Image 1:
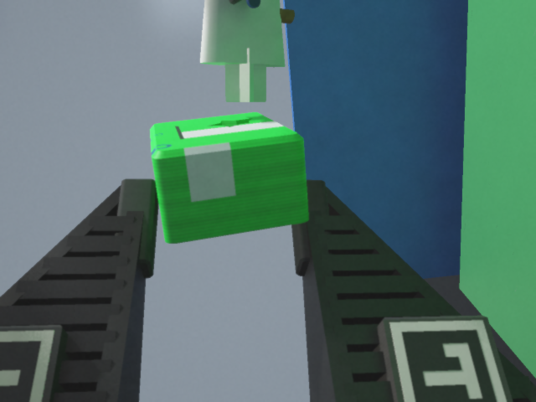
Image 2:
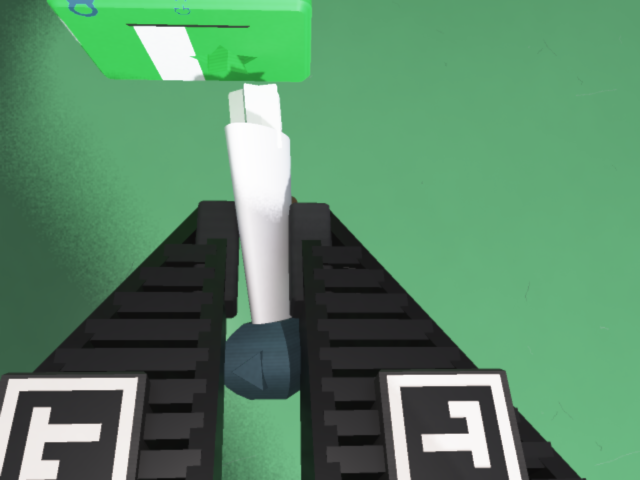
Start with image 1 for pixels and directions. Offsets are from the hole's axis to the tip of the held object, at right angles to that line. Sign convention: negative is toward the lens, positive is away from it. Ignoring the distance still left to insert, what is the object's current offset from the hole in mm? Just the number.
5

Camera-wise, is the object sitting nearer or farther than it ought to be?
farther

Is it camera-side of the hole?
No.

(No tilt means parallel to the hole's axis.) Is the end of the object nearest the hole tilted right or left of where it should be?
left

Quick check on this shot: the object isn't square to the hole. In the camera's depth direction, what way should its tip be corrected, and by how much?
Away from the camera, 6°

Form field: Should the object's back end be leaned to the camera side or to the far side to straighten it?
The back end should be leaned 6° to the camera side.

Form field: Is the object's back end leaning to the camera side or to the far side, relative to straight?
The back end leans 6° to the far side.

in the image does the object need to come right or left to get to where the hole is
left

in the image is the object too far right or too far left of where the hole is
too far right

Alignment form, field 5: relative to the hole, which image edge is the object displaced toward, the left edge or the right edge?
Right edge
